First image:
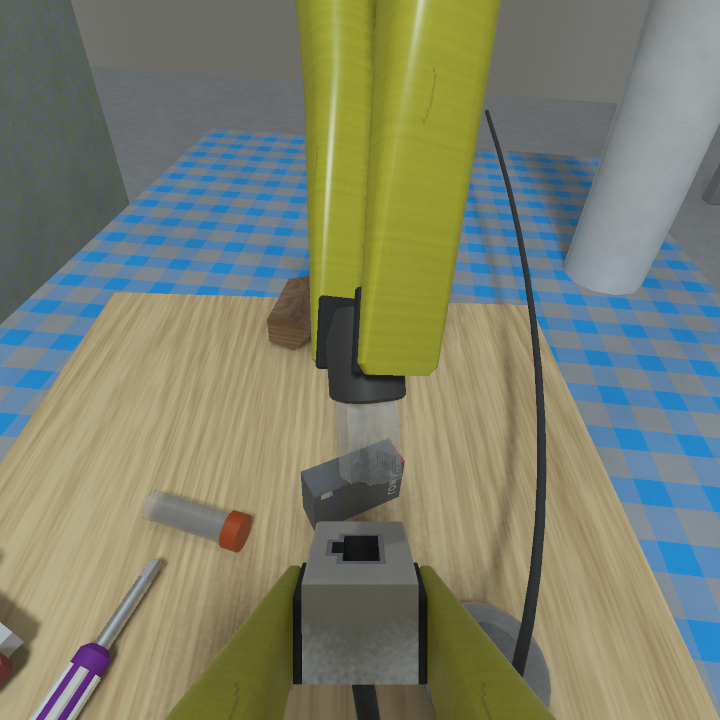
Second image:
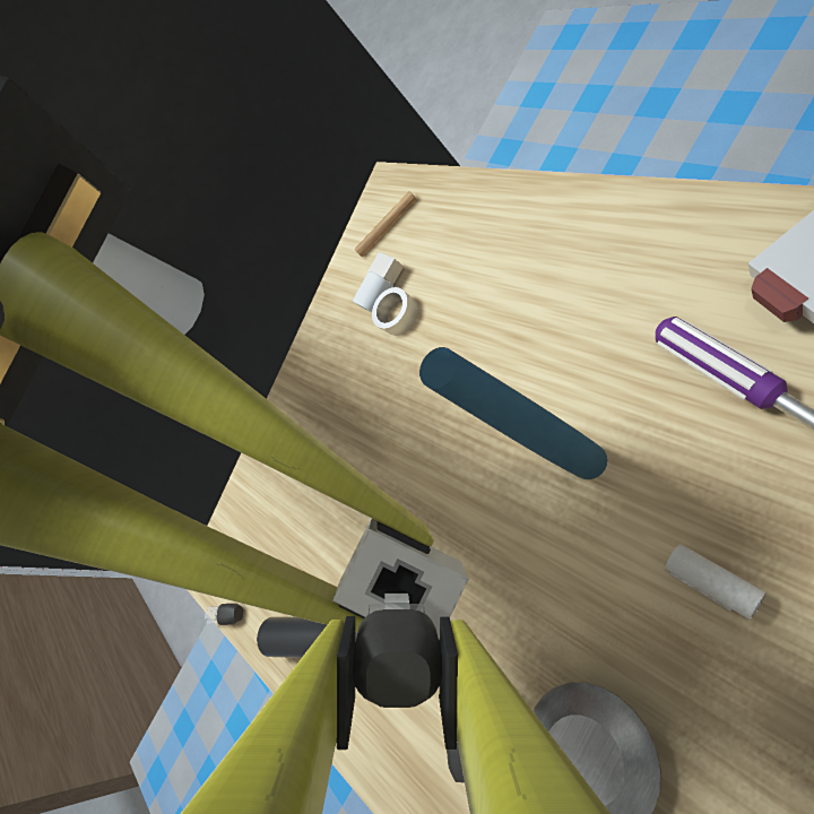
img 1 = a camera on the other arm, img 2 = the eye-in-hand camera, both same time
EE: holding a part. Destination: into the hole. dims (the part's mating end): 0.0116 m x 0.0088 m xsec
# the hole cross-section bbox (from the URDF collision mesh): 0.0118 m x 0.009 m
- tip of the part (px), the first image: (371, 475)
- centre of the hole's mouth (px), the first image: (361, 547)
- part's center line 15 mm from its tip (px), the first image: (367, 398)
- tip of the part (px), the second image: (396, 619)
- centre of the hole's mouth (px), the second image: (398, 590)
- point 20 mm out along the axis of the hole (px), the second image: (399, 620)
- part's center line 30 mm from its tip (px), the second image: (397, 674)
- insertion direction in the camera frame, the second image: [-0.02, 0.02, 1.00]
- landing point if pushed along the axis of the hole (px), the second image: (396, 598)
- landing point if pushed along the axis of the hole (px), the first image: (371, 546)

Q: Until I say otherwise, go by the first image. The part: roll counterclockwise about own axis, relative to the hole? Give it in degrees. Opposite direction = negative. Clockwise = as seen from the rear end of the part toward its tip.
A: +26

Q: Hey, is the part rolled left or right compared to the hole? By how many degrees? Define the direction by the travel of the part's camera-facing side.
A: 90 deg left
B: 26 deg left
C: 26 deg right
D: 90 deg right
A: C

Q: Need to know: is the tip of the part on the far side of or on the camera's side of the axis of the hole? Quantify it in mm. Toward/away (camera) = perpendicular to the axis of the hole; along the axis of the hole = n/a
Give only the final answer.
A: far side, 0.4 mm

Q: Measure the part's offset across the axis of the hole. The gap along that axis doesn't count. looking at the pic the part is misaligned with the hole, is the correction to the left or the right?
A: to the left

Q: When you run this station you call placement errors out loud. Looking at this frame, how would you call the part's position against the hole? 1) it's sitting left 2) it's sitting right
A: 2

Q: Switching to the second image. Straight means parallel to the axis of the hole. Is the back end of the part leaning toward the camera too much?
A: Yes
